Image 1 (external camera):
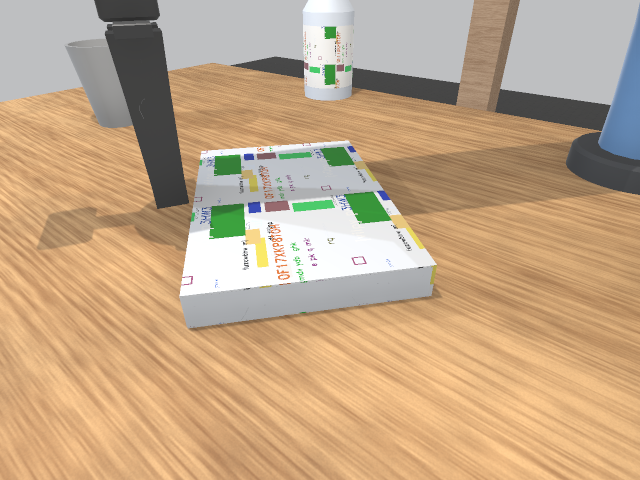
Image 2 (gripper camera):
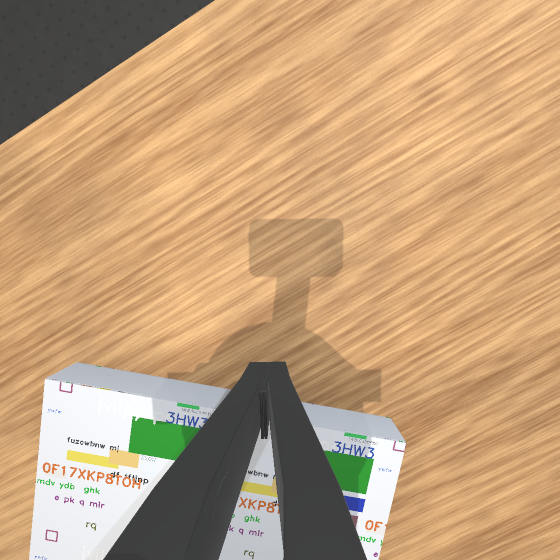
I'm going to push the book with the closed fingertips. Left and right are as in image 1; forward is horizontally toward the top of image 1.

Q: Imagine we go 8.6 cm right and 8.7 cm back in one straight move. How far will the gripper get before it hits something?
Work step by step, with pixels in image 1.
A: Path of the gripper's tip: (172, 200) to (295, 281)
Height above the table: 1.4 cm to 1.4 cm
After 0.9 cm, a finger hits the book at (189, 167).
Answer: About 0.9 cm
